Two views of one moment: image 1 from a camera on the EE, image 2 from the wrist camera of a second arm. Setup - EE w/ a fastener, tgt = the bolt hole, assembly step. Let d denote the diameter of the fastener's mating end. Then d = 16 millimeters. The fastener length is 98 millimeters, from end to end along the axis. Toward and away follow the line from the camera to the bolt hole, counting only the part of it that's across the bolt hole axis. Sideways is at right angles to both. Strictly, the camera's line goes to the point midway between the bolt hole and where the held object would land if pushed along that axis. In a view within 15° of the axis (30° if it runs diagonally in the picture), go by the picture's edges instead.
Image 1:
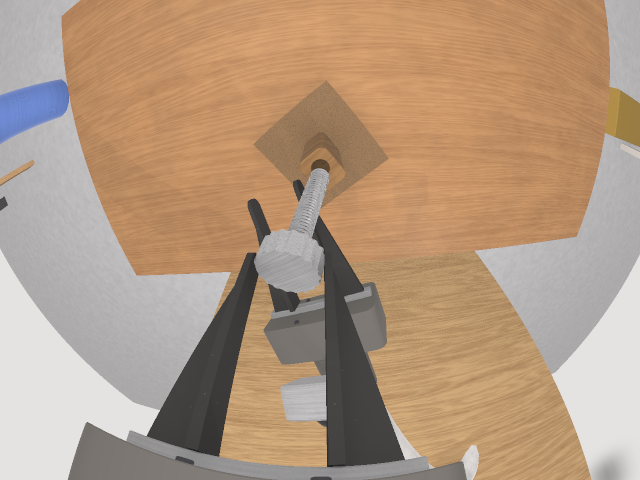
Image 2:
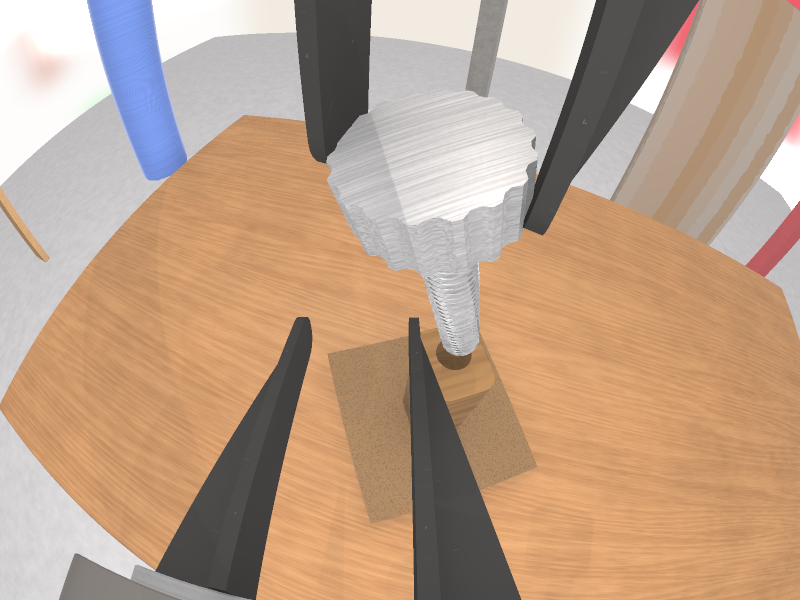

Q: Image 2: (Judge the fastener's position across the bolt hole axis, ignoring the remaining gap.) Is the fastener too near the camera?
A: Yes
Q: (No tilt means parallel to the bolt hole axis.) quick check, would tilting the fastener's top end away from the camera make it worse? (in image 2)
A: no
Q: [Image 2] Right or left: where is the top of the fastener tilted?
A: left
